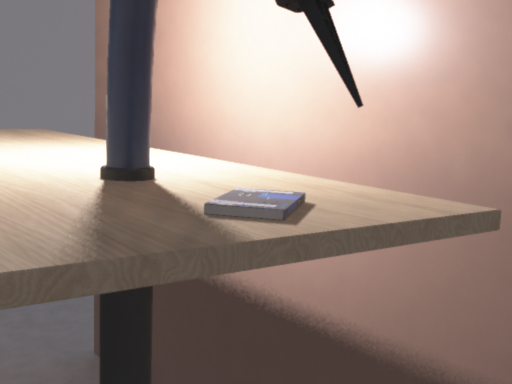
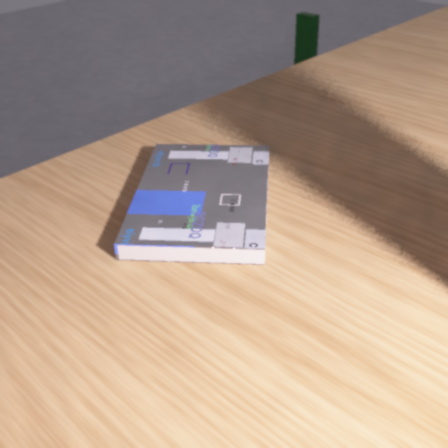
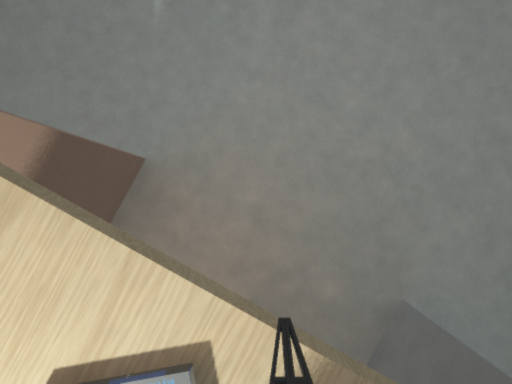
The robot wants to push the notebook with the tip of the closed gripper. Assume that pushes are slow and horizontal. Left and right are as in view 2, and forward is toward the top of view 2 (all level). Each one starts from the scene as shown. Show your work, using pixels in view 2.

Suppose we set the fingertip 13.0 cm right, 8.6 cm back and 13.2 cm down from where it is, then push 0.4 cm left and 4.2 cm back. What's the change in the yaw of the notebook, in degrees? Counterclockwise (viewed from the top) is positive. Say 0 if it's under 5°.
Center of mass: [202, 195]
Path: [214, 142] to [209, 164]
Looking along the push, its line passes 0.1 cm right of the center of mass.
That leaves almost no lever to turn it.
Answer: 0

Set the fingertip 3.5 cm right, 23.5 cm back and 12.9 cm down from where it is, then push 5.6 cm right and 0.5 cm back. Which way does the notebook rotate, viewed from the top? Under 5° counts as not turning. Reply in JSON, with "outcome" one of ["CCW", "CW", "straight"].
Center of mass: [202, 195]
Path: [74, 233] to [154, 235]
Looking along the push, its line passes 5.7 cm right of the center of mass.
Pushing on the right turns it counterclockwise.
Answer: {"outcome": "CCW"}

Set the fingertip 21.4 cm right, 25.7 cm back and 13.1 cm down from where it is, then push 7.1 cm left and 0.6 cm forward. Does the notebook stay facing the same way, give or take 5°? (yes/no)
Center of mass: [202, 195]
Path: [338, 248] to [231, 245]
Looking along the push, its line passes 6.4 cm left of the center of mass.
Pushing on the left turns it clockwise.
Answer: no

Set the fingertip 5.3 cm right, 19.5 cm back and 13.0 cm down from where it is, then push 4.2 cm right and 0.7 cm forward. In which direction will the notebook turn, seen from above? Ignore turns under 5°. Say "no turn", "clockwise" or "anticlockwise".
Center of mass: [202, 195]
Path: [109, 204] to [166, 198]
Looking along the push, its line passes 0.1 cm left of the center of mass.
That leaves almost no lever to turn it.
Answer: no turn

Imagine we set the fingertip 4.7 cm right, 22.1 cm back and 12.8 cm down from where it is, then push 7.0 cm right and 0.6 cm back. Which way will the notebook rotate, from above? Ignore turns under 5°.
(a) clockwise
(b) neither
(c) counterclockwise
Center of mass: [202, 195]
Path: [95, 220] to [193, 223]
Looking along the push, its line passes 4.3 cm right of the center of mass.
Pushing on the right turns it counterclockwise.
Answer: c
